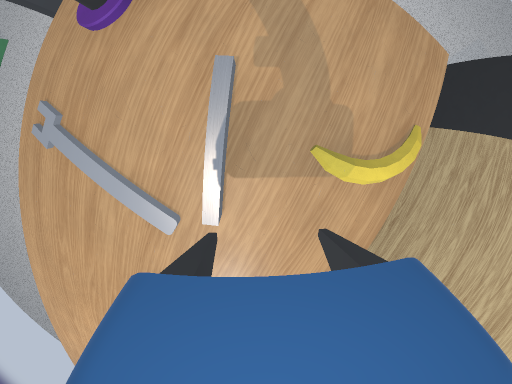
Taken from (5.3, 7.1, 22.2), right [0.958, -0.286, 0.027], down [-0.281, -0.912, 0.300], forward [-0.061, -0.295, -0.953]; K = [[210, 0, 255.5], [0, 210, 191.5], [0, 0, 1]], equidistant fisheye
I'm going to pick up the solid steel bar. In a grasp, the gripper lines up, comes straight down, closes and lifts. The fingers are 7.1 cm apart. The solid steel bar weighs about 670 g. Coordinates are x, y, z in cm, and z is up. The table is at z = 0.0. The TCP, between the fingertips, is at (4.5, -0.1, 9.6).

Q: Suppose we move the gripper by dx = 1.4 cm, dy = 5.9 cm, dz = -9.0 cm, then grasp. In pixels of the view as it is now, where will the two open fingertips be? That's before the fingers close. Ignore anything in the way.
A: (223, 139) and (292, 137)

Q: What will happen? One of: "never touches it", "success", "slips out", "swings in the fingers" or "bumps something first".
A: bumps something first

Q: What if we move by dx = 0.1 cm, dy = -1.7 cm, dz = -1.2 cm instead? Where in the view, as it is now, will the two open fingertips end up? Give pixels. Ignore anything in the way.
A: (229, 246) and (318, 242)

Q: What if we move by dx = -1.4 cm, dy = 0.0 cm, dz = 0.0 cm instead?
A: (198, 240) and (299, 237)
